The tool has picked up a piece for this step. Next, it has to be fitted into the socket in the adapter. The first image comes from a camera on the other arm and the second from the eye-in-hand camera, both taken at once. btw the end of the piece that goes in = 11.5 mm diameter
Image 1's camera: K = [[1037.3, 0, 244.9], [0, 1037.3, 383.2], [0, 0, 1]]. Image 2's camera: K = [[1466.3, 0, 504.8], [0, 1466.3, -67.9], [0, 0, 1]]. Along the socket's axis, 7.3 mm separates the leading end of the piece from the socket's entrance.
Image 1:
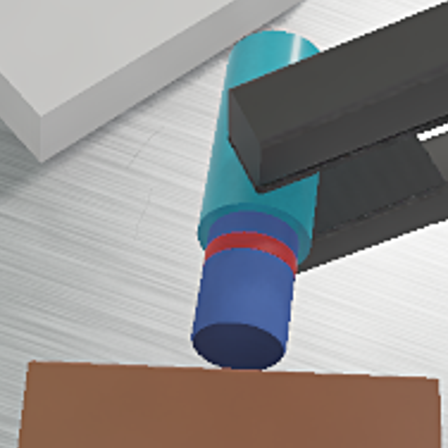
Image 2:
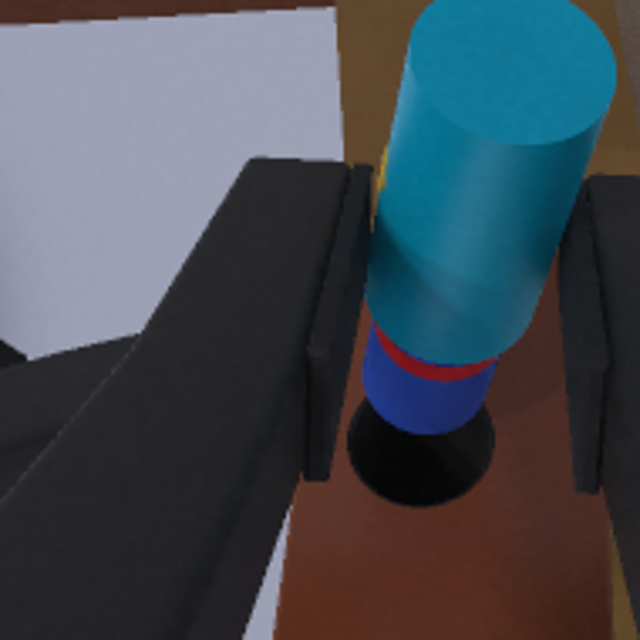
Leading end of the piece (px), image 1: (238, 347)
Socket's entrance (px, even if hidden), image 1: (250, 405)
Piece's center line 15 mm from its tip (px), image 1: (252, 246)
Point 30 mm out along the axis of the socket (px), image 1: (258, 184)
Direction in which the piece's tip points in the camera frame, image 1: [-0.12, 0.86, -0.49]
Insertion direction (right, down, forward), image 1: [-0.04, 0.93, -0.38]
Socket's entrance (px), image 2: (421, 438)
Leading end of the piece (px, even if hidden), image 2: (424, 377)
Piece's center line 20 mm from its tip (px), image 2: (457, 258)
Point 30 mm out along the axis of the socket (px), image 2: (426, 234)
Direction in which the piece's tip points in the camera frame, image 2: [-0.17, 0.69, 0.70]
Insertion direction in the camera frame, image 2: [-0.05, 0.76, 0.64]
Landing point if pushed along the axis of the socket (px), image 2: (423, 421)
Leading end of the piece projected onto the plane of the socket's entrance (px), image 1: (235, 405)
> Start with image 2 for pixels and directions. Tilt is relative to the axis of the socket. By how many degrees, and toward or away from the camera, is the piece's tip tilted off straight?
5.4 degrees, away from the camera.
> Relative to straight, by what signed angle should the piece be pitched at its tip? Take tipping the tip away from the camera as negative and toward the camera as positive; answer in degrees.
+5.4°
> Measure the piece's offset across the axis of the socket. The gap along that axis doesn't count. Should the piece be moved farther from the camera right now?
No
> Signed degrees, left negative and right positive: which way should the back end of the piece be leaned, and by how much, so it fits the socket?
-6.9°
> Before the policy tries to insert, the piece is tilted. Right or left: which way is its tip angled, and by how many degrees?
Left, 6.9 degrees
